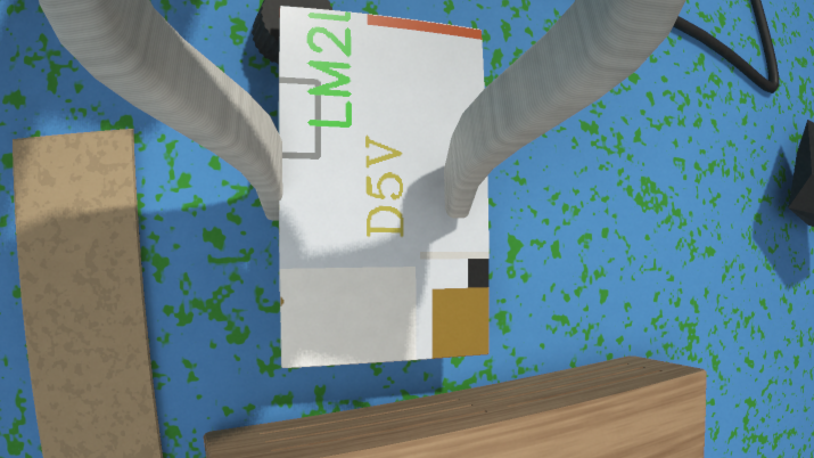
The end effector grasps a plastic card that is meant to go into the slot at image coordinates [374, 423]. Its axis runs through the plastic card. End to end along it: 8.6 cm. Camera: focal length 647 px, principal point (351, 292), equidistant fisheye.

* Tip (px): (391, 361)
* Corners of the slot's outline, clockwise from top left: (269, 440), (467, 405), (469, 406), (270, 441)
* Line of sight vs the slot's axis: 74°
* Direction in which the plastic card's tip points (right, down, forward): [0.01, 1.00, 0.05]
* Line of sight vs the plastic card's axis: 81°
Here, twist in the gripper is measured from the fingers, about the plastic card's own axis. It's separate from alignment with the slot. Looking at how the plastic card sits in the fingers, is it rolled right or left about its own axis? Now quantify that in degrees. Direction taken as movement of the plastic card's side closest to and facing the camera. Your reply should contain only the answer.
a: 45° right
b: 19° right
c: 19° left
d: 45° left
b
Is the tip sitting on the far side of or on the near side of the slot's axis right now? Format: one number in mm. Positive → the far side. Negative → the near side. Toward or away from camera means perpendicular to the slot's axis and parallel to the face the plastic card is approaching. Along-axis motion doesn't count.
2
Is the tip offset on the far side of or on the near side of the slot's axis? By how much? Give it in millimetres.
Far side, 2 mm
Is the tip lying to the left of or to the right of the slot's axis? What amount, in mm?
Right, 5 mm
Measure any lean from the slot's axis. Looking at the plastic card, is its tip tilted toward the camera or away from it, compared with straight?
toward
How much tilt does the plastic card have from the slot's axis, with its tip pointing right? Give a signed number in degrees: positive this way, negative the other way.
-4
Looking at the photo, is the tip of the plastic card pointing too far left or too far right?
It's pointing too far left.
